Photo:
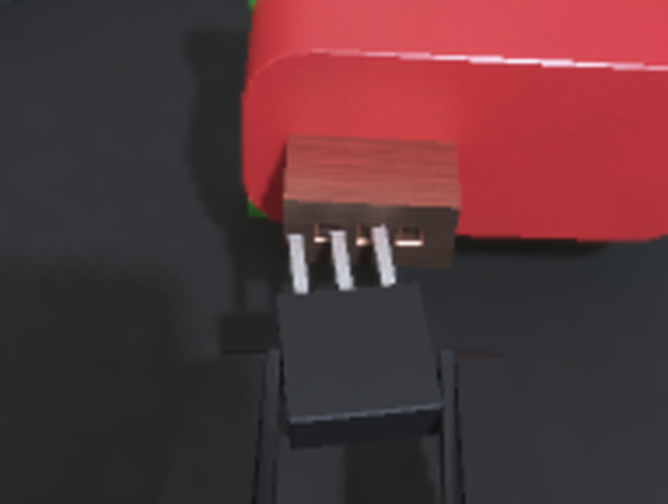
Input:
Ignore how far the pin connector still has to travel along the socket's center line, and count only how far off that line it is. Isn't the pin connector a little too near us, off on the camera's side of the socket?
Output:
Yes
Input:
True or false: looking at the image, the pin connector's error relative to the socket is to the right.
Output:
False
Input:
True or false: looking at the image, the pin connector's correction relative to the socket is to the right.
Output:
True
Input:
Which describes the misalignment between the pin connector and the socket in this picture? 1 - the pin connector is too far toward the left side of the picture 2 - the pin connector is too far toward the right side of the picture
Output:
1
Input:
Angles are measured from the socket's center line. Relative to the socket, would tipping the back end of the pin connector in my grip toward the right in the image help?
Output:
No
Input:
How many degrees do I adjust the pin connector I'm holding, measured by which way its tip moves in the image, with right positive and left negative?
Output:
7°
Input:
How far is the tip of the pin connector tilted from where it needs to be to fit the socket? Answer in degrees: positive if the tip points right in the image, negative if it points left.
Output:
-7°
